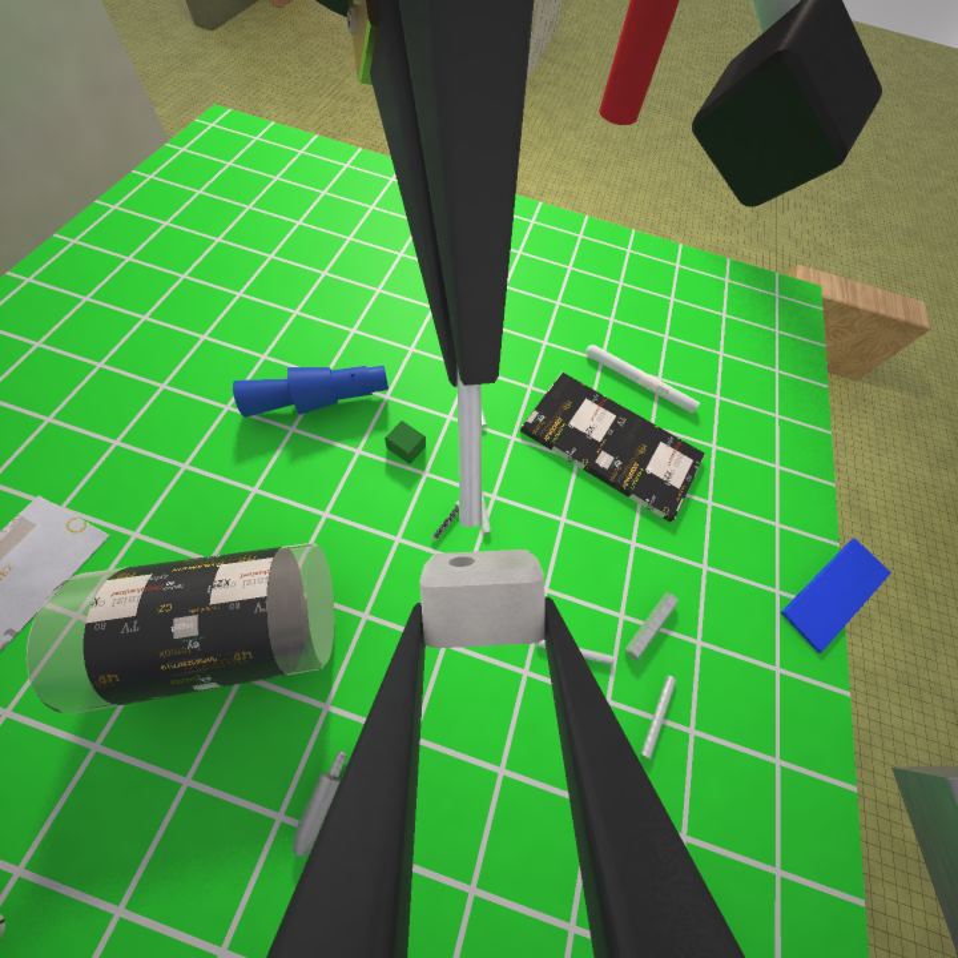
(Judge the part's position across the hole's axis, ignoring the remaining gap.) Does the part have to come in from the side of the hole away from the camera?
Yes
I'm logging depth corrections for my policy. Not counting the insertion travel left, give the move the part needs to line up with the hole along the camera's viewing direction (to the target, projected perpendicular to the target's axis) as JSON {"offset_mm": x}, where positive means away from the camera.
{"offset_mm": -4}
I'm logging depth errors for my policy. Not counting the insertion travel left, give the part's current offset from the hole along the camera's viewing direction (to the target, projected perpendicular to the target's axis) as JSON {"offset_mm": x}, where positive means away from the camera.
{"offset_mm": 4}
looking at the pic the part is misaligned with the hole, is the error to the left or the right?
to the right
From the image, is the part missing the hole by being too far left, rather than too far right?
No
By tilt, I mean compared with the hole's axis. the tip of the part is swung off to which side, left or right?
left
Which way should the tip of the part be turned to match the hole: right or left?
Right
